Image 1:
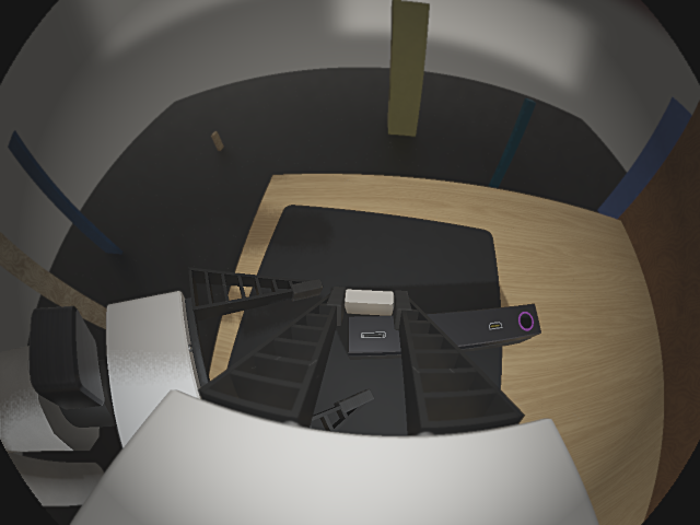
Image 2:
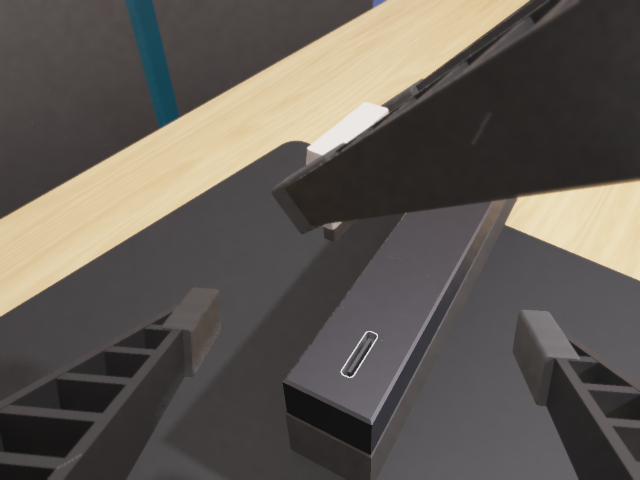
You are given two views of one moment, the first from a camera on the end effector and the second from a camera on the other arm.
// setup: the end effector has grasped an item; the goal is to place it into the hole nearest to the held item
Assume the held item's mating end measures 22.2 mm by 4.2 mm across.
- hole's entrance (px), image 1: (373, 335)
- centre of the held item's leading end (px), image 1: (369, 312)
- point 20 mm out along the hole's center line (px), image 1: (374, 330)
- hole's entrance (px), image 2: (359, 353)
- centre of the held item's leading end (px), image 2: (350, 218)
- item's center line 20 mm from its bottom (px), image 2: (349, 161)
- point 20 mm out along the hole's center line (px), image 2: (360, 318)
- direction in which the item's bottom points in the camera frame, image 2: [0.04, 0.73, 0.68]
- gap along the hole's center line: 69.6 mm
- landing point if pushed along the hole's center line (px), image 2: (351, 363)
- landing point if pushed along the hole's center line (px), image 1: (367, 334)
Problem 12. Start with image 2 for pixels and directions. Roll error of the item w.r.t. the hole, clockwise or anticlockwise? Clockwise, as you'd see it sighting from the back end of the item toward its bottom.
clockwise
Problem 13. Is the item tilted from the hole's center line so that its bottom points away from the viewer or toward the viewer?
away
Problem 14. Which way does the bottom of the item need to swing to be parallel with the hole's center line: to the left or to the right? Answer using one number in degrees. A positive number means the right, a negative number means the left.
0
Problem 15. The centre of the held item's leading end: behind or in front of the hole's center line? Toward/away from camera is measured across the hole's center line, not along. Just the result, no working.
in front
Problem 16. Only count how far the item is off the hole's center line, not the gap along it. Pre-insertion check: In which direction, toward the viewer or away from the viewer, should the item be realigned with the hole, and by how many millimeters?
Away from the viewer, 4.6 mm
